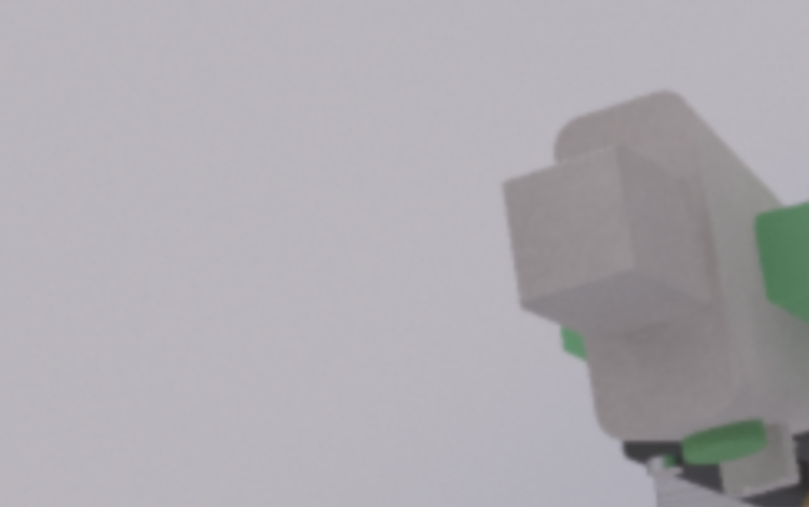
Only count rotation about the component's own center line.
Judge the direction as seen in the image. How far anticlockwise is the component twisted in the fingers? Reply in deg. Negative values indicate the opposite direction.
3
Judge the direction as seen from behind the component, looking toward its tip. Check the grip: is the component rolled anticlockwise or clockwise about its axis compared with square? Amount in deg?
3° clockwise
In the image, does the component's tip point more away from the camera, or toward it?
Toward
